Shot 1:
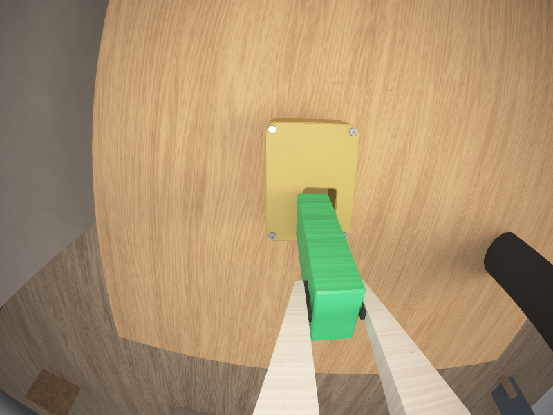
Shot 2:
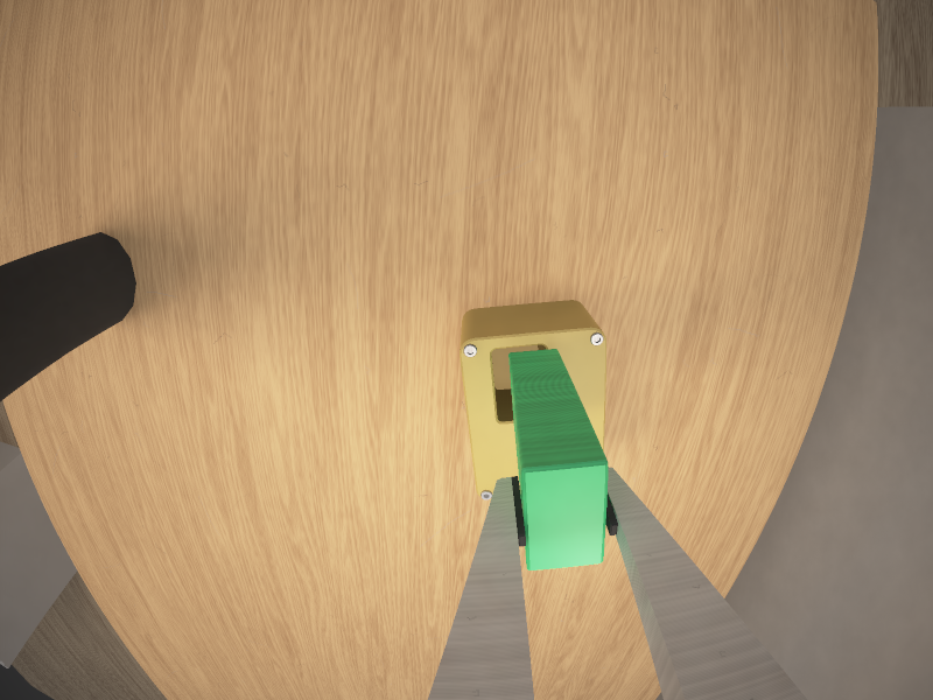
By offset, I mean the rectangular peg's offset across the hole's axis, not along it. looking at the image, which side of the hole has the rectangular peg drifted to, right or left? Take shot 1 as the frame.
left
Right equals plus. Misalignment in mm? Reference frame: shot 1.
-6 mm
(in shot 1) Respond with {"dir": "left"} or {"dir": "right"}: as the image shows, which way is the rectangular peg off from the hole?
{"dir": "left"}
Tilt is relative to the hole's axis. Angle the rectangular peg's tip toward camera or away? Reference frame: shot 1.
away
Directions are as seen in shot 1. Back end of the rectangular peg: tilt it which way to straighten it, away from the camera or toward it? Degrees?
Toward the camera, 5.6°
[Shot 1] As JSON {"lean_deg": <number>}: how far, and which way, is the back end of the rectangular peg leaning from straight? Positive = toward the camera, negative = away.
{"lean_deg": -5.6}
